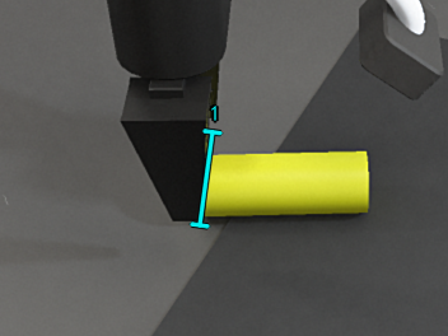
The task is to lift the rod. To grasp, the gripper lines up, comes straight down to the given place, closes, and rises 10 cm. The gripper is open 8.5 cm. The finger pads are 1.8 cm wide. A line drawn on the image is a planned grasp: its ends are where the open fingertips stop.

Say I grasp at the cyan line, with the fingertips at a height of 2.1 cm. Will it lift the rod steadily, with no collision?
Yes.
